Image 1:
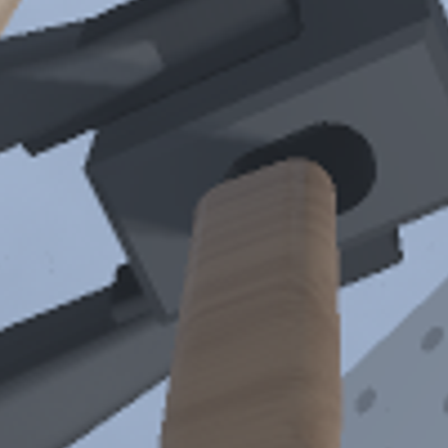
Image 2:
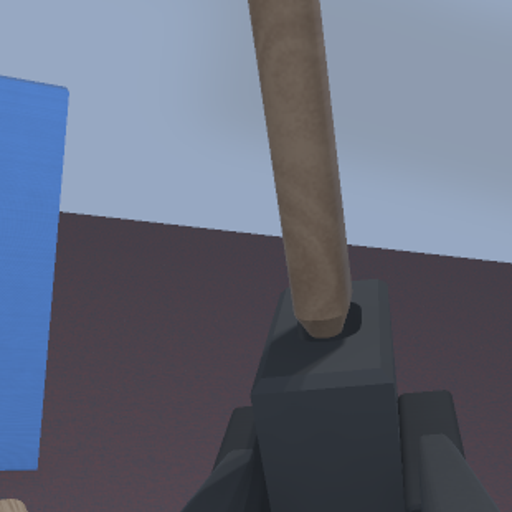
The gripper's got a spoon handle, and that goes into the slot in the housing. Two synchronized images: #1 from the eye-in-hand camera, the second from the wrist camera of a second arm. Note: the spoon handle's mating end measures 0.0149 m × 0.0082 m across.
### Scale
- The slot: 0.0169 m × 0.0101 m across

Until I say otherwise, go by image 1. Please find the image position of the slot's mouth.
(298, 181)

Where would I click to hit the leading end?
(265, 196)

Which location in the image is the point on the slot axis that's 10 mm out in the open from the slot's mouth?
(297, 212)

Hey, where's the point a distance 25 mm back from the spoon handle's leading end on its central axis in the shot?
(260, 278)

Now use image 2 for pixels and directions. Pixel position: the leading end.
(327, 326)

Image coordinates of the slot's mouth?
(329, 320)

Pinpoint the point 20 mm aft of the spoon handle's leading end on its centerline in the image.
(310, 196)

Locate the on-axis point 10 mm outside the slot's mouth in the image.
(321, 259)

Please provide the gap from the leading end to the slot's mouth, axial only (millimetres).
1

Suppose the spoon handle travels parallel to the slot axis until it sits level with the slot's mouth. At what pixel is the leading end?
(327, 329)

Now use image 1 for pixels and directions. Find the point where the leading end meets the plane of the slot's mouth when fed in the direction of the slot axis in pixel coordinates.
(265, 194)

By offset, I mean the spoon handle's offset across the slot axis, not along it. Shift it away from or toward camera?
Toward

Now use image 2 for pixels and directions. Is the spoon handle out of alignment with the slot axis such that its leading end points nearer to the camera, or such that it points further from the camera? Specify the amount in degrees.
0°

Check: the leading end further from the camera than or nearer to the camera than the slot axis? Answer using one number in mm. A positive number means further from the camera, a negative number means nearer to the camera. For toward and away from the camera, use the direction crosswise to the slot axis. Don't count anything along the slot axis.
-4
